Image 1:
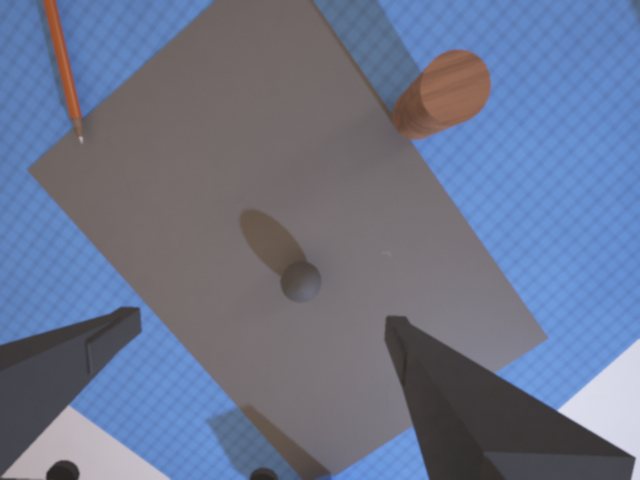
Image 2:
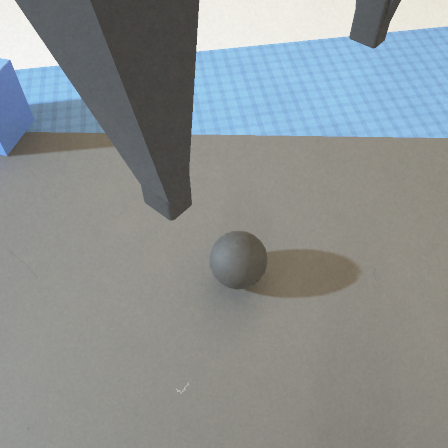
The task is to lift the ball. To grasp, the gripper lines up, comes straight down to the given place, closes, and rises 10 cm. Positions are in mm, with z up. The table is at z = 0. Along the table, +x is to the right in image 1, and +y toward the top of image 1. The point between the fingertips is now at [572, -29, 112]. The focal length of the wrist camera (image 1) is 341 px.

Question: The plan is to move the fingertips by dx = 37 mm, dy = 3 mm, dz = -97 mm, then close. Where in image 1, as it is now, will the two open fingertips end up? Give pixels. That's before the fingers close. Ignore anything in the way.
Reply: [261, 262] and [412, 267]

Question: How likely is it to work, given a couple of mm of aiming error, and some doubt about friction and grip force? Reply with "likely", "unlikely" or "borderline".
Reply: unlikely
